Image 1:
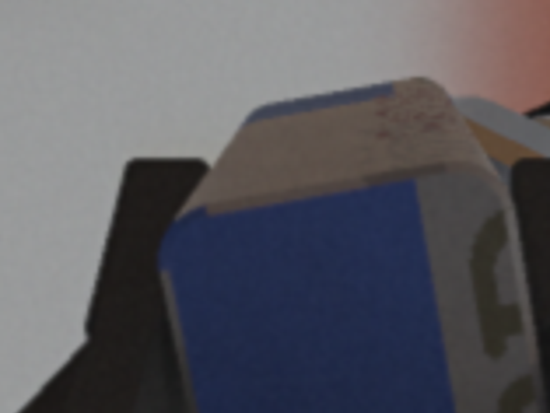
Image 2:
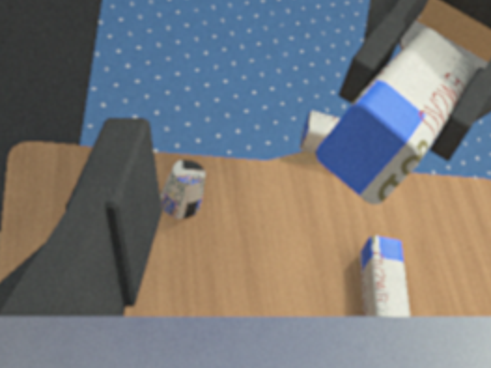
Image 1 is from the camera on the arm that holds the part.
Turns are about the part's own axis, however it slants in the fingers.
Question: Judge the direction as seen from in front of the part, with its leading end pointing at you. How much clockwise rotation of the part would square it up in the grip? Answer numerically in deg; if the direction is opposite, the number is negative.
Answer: -10
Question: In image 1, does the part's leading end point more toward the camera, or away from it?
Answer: Away
